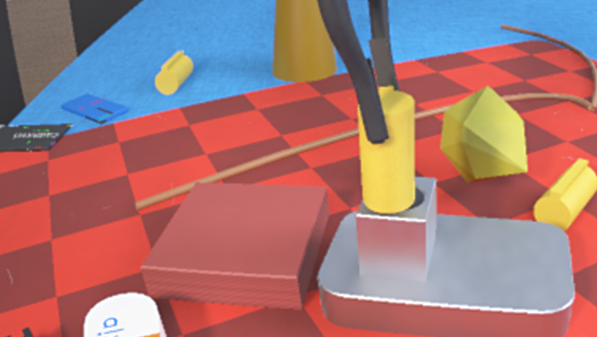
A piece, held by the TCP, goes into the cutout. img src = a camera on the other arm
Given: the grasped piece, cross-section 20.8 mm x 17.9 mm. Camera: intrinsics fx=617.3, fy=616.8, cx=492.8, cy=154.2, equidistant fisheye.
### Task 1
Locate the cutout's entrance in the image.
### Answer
[398, 195]
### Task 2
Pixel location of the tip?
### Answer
[388, 198]
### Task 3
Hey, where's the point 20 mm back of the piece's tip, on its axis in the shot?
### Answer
[387, 147]
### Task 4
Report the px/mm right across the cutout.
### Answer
2.8
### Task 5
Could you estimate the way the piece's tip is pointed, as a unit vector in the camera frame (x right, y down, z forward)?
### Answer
[-0.06, 0.86, 0.51]
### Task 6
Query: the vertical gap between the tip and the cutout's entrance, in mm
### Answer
1
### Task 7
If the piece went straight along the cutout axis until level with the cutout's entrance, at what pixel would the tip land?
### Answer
[388, 201]
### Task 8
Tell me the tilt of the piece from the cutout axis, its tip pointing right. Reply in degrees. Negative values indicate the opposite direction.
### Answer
+1
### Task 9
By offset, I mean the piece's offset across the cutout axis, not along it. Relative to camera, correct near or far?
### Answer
Far
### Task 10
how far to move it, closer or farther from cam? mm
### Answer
farther, 4 mm
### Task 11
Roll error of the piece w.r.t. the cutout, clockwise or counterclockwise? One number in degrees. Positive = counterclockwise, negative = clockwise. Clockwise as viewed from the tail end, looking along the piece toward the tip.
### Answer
+10
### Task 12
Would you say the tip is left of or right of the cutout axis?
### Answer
left
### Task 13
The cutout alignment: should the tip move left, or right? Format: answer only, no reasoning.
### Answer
right
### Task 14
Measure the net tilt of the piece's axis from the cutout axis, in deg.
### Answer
4
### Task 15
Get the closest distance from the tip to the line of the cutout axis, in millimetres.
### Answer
5
